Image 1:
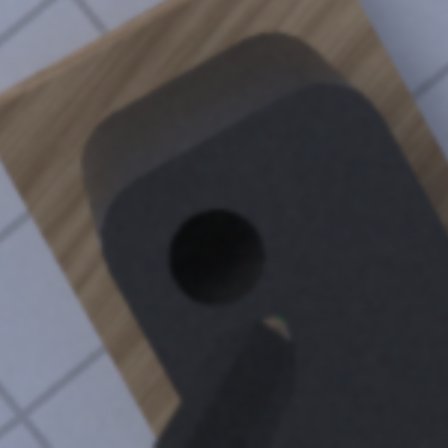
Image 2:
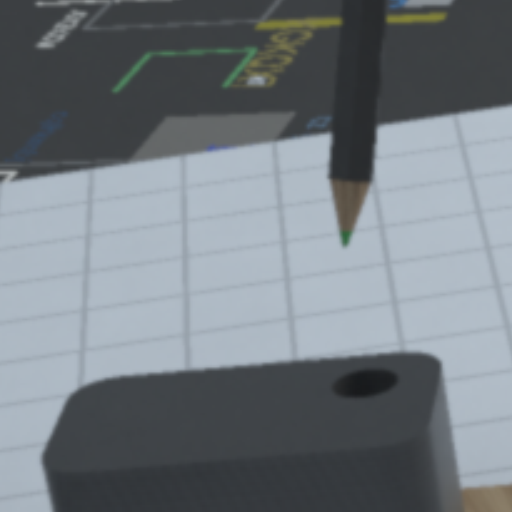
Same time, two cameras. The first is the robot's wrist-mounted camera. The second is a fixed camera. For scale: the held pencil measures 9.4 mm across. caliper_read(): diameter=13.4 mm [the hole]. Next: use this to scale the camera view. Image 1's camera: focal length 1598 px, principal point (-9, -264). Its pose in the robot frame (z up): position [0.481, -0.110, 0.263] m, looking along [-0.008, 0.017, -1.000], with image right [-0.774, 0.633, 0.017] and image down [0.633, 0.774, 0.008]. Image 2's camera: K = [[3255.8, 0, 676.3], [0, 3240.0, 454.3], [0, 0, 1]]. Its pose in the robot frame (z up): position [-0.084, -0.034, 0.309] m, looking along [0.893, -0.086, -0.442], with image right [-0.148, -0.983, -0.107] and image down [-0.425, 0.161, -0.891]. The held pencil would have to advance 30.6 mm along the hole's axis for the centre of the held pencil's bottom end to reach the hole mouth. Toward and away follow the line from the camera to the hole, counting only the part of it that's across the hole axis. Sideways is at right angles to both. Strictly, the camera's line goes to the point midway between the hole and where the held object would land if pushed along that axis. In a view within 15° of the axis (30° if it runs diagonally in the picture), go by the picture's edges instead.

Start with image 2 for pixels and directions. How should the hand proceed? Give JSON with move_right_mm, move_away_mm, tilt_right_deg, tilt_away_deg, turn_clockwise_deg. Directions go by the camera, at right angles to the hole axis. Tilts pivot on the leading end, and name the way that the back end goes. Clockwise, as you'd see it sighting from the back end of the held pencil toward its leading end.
{"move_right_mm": -0.4, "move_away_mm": 3.7, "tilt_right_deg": -14, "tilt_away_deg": -16, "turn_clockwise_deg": 0}
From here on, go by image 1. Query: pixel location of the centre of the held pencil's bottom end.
(280, 321)
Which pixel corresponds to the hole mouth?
(216, 257)
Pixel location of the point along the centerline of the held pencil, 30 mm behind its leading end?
(225, 422)
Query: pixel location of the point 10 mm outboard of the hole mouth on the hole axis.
(228, 283)
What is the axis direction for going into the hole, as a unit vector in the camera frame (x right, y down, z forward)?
[-0.02, -0.01, 1.00]
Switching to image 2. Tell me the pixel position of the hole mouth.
(365, 383)
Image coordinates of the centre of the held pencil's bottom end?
(344, 247)
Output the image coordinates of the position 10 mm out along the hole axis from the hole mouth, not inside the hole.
(357, 337)
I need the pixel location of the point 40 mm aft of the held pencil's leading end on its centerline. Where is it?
(362, 38)
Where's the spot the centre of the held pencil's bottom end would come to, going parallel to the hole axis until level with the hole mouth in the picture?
(368, 390)
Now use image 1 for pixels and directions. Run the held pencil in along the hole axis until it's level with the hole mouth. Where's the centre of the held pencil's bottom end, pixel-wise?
(235, 237)
